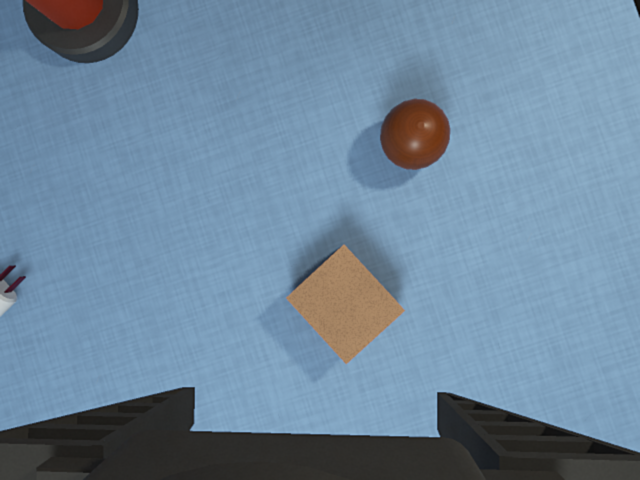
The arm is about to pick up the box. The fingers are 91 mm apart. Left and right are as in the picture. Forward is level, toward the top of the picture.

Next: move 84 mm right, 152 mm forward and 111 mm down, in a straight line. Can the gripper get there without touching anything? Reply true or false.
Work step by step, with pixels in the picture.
Path of the gripper's tip: (314, 407) to (459, 100)
Height above the table: 194 mm to 83 mm
Nothing is in the way.
Answer: true

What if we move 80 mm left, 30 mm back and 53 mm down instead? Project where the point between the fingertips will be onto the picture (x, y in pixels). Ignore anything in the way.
(162, 424)
